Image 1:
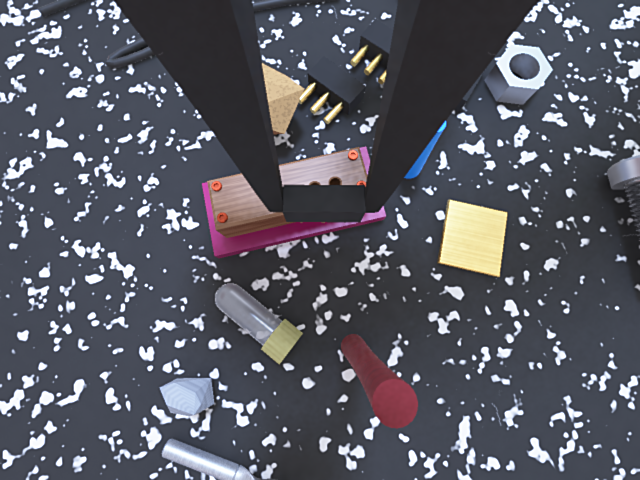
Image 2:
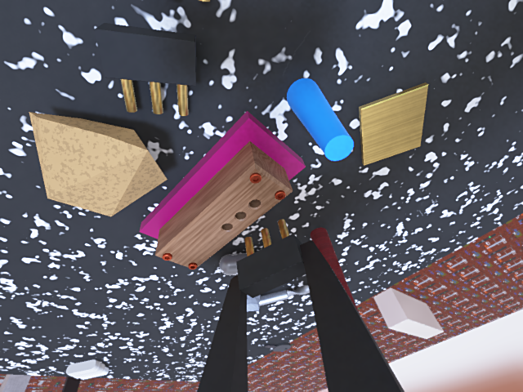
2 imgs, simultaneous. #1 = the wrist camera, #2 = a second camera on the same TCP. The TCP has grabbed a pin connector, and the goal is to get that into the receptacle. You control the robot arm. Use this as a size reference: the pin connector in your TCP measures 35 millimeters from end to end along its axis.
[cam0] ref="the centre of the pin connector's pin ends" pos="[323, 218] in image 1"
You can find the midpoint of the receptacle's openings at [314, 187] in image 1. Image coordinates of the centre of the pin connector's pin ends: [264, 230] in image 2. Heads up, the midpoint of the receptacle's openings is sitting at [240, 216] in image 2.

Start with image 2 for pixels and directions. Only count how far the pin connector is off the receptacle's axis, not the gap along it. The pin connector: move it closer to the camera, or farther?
Closer
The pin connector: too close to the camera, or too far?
Too far
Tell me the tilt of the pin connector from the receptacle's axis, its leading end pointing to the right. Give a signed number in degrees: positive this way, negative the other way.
-1
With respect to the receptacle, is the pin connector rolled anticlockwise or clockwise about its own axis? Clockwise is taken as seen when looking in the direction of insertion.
clockwise
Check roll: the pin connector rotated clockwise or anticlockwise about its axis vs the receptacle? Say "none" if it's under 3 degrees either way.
clockwise
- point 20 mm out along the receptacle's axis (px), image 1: [313, 173]
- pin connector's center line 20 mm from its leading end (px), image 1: [323, 207]
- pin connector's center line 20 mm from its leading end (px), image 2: [270, 257]
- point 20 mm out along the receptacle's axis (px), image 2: [244, 244]
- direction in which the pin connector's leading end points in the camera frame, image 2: [-0.16, -0.66, 0.73]
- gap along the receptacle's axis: 1.3 mm
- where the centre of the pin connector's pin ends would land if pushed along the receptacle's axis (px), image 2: [264, 229]
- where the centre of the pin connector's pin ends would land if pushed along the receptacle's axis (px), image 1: [323, 219]
